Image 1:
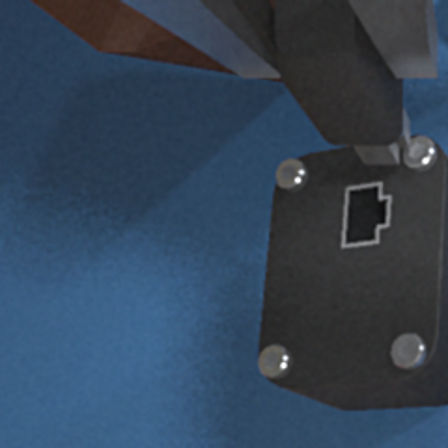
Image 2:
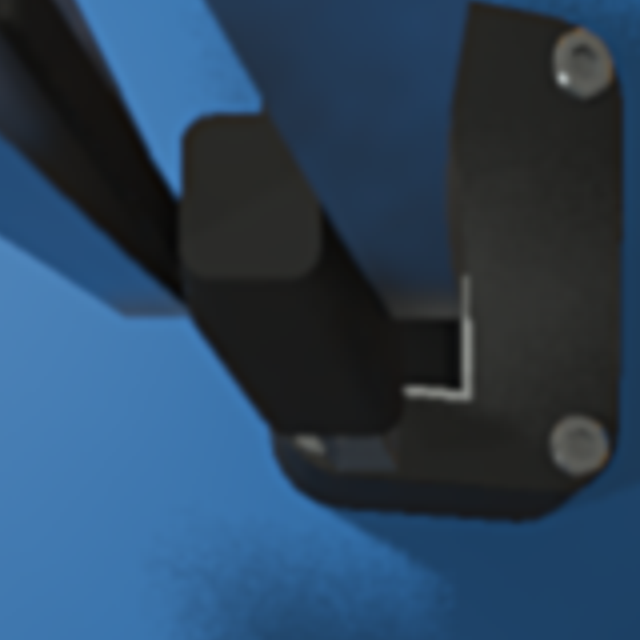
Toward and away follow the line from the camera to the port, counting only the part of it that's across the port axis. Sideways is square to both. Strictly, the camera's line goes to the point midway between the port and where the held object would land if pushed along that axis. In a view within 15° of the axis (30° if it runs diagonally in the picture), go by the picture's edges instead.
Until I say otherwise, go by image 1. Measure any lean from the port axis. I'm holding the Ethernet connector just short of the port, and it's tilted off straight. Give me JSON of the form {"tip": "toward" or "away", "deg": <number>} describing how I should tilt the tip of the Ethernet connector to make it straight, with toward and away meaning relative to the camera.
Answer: {"tip": "toward", "deg": 19.1}
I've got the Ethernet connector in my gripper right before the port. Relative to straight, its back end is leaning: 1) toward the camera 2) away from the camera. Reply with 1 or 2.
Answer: 1
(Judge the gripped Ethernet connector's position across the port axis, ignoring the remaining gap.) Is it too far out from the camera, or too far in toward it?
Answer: Too far out from the camera, 2.9 mm.
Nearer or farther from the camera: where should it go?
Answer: nearer
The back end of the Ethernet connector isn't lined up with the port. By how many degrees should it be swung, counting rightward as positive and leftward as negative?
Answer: -5.4°
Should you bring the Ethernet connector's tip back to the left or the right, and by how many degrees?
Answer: The right, 5.4°
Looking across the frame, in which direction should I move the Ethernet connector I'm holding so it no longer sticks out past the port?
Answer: To the left.
